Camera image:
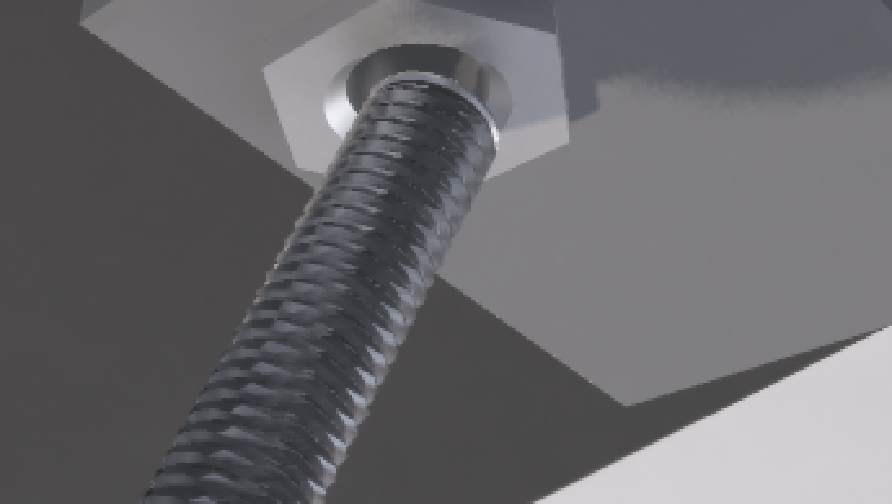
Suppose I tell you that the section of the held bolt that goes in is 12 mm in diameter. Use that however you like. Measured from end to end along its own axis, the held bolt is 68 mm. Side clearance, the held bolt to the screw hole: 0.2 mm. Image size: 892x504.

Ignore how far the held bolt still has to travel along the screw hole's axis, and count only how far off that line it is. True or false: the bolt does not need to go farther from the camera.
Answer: False
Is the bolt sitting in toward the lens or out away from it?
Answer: in
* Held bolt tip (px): (435, 119)
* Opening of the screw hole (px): (417, 105)
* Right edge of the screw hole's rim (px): (490, 105)
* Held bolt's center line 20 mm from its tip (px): (341, 295)
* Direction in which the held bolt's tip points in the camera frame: [0.48, -0.73, 0.48]
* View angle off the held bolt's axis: 51°
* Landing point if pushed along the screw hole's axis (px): (435, 99)
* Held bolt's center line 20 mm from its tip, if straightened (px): (432, 318)
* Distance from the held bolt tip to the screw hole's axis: 1.8 mm
